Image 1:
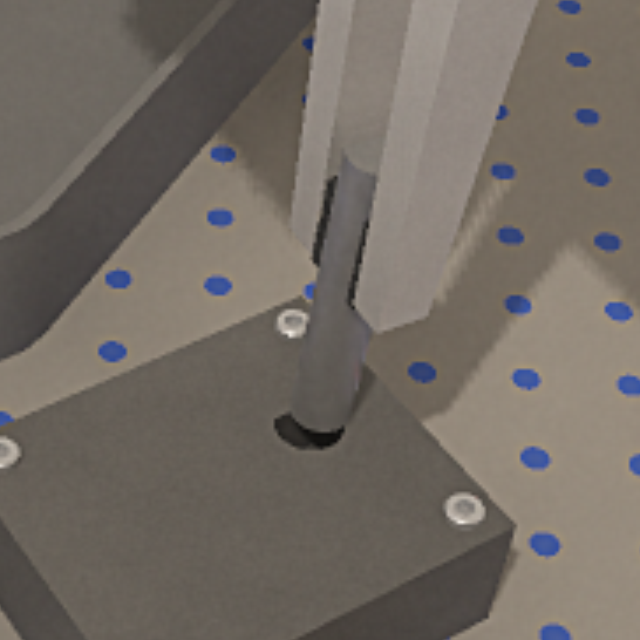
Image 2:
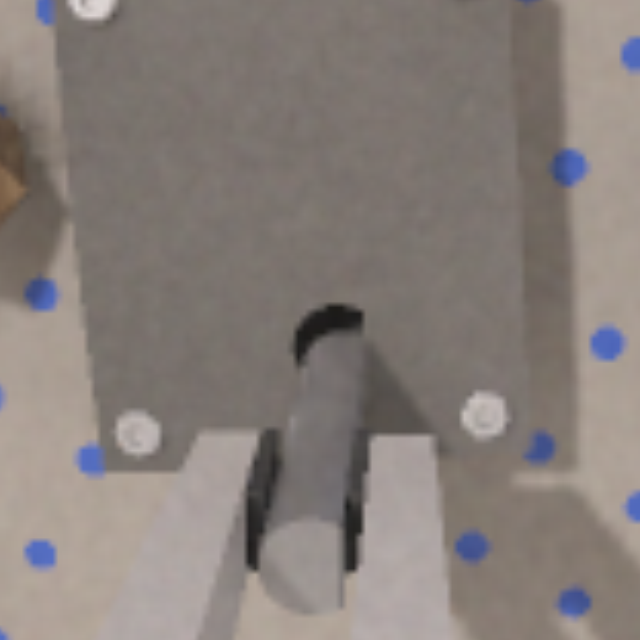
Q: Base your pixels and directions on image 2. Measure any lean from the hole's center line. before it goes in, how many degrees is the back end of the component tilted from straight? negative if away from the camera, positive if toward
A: -3°
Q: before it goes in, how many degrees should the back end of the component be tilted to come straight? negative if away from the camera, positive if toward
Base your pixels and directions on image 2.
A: +3°
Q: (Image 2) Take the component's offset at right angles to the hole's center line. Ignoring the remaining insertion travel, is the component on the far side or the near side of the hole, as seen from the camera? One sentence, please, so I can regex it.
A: It is on the far side.
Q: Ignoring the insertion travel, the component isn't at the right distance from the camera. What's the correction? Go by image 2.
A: Bring it closer to the camera.
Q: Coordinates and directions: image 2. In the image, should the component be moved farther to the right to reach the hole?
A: No
